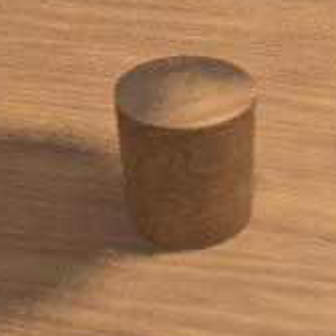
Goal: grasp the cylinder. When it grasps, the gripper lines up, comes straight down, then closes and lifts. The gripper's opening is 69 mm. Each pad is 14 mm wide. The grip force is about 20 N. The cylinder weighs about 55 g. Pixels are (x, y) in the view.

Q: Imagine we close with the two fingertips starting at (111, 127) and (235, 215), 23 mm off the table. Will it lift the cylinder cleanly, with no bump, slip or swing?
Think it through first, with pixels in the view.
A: Way in: clear.
The fingers overlap it by 28 mm from their tips.
Width at the pads: 47 mm
Once gripped, the pads press on it about 5° from head-on.
Weight: about 55 g
Center of mass: (187, 151), 9 mm horizontally from the middle of where it's gripped
The pads can hold that.
Answer: Yes.
